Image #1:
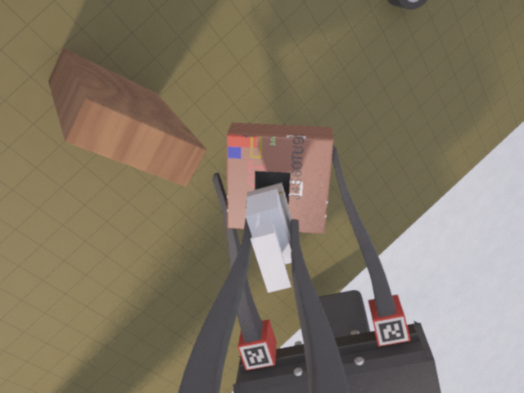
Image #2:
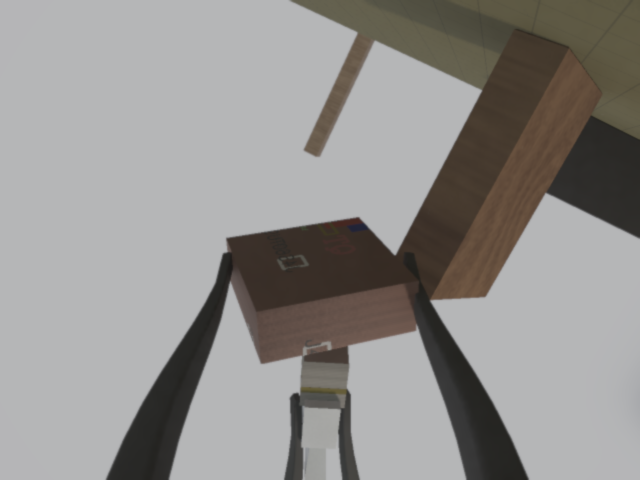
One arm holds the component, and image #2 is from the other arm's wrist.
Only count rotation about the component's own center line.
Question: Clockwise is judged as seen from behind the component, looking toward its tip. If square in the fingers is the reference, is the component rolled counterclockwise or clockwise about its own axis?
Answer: Counterclockwise

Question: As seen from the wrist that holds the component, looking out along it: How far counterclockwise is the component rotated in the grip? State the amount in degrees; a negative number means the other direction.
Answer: 18

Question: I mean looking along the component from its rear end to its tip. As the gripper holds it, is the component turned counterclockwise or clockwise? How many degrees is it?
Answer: 18° counterclockwise

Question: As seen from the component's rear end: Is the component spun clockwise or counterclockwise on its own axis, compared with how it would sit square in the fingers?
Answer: Counterclockwise
